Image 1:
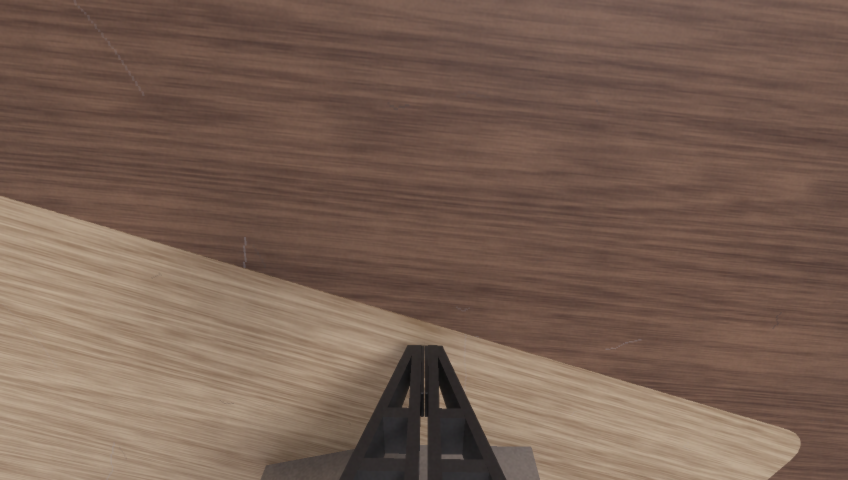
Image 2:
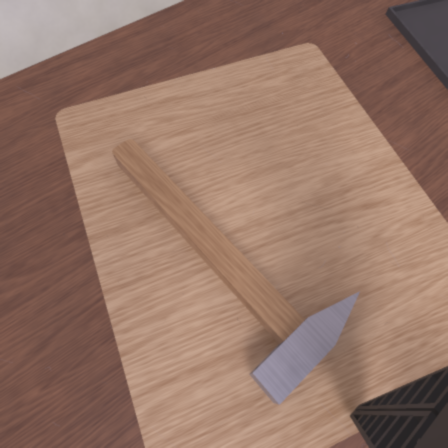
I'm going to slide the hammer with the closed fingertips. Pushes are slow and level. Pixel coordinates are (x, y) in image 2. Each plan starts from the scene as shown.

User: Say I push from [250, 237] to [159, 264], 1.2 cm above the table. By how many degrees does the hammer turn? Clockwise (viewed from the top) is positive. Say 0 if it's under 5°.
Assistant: -29

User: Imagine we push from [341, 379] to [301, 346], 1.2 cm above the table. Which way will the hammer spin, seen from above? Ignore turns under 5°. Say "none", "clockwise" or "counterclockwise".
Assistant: none

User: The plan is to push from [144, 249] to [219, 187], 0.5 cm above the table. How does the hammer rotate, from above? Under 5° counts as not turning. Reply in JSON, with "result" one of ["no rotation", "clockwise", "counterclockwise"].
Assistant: {"result": "clockwise"}

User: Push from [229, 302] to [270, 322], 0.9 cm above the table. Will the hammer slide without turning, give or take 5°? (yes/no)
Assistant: no

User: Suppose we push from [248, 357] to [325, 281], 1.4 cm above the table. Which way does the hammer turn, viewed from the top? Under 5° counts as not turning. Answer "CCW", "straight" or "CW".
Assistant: CW

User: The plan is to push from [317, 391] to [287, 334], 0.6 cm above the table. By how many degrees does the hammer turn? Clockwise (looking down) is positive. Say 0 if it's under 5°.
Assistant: 0

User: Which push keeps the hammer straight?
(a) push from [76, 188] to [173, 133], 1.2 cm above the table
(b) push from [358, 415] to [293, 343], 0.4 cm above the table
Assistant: (b)

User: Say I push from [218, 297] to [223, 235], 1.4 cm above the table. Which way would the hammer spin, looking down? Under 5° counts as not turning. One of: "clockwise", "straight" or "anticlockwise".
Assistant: clockwise

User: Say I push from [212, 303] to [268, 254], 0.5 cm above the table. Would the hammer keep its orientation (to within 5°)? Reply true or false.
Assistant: false

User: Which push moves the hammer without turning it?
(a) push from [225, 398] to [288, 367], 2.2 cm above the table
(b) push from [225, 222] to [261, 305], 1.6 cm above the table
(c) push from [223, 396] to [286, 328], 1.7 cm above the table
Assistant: (c)
